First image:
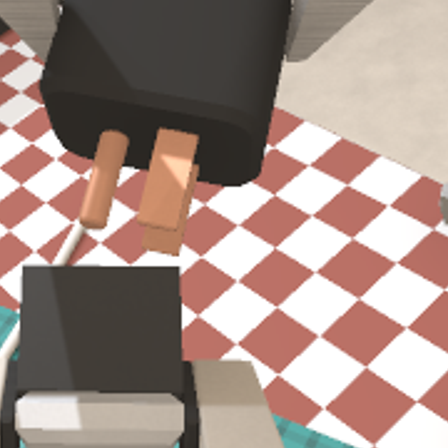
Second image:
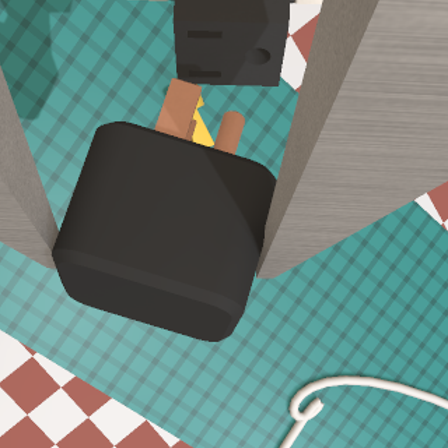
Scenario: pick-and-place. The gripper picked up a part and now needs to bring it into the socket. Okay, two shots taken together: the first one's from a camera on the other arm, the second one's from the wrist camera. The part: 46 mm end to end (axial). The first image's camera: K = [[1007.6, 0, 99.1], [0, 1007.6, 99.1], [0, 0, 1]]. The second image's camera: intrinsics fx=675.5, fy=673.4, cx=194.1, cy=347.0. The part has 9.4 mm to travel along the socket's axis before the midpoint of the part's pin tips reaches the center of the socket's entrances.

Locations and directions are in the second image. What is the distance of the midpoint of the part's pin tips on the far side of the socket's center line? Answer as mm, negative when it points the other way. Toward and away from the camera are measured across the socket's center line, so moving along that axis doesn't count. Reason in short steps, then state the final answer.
The second image: leading end at (208, 108), socket at (229, 55)
The first image: leading end at (126, 233), socket at (101, 284)
Let g be the gap along the axis, d the offset away from the second image's camera, and s the offset to the right in the second image
s ≈ -4.0 mm
In the second image it looks 10.2 mm out along the axis: 0.8 g + 0.6 d + 0.01 s = 10.2
In the first image it looks 8.0 mm out along the axis: 0.97 g - 0.26 d = 8.0
Solving: g = 9.4 mm, d = 4.5 mm
Answer: 4.5
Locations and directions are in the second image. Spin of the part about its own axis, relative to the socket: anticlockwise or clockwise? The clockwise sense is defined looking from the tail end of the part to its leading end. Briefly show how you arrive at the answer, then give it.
Across its leading end, its midline runs from (171, 96) to (245, 119)
Matched to the socket, that would run from (171, 98) to (245, 117)
So it's rolled about 6° clockwise
Answer: clockwise
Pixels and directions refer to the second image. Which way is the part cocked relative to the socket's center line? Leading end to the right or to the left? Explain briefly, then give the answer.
Leading end at (208, 108)
30 mm back along its center line: (167, 234)
If it were straight, that would be at (202, 240)
The difference has a component of 35.3 px to the left
At about 4.96 px/mm, that's 35.3 / 4.96 = 7.1 mm
Its tail end leans asin(7.1 / 30) = 14° that way, so its leading end points to the right
Answer: right
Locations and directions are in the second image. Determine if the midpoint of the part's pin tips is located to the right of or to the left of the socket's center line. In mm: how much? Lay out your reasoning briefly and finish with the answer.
Leading end at (208, 108), socket at (229, 55)
Gap along the axis ≈ 9.4 mm
Pushed straight in, it lands at (210, 69)
Its miss has a component of 18.7 px to the left
Scale that way ≈ 4.73 px/mm
Offset = 18.7 / 4.73 = 4.0 mm
Answer: left, 4.0 mm
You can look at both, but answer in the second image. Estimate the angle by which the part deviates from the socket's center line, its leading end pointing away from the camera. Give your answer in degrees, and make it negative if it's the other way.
1
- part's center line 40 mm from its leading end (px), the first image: (180, 20)
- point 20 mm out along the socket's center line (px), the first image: (102, 161)
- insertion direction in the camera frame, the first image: [-0.01, 0.90, -0.43]
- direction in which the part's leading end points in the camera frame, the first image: [-0.25, 0.88, -0.40]
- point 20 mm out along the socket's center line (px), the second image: (226, 142)
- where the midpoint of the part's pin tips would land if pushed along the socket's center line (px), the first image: (126, 291)
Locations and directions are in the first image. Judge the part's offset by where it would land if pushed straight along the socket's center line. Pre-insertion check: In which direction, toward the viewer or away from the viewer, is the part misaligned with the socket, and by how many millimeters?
Away from the viewer, 4.5 mm
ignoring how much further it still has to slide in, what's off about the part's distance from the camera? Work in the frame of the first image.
it's too far
